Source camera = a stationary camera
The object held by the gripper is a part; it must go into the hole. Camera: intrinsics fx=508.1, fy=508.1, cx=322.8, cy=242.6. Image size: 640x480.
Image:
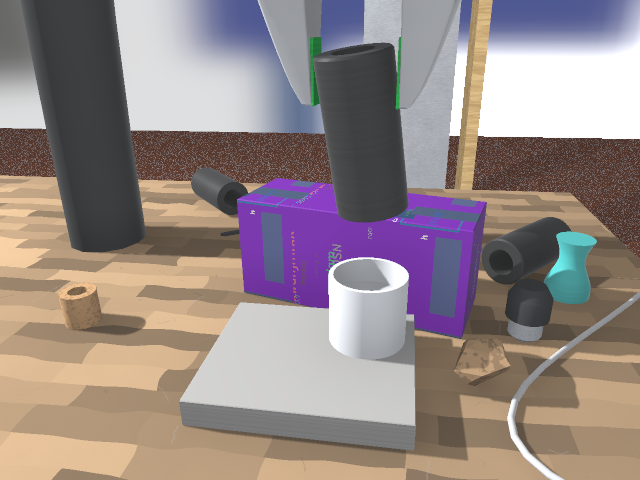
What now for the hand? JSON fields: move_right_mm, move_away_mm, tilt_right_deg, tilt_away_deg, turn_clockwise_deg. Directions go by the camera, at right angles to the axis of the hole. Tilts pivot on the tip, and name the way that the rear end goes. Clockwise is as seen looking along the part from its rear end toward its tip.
{"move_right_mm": -1.1, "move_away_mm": 8.8, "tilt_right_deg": 8, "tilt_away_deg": 5, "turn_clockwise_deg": 0}
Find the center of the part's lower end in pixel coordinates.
x=372, y=206
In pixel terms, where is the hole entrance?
x=368, y=273
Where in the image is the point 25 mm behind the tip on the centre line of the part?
x=366, y=155
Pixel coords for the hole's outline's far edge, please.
x=369, y=259
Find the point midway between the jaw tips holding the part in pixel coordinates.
x=357, y=105
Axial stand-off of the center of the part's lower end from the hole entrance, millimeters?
39.5 mm
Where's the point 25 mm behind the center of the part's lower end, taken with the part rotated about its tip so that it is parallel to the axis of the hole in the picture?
x=374, y=154
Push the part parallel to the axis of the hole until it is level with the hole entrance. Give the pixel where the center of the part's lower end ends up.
x=370, y=281
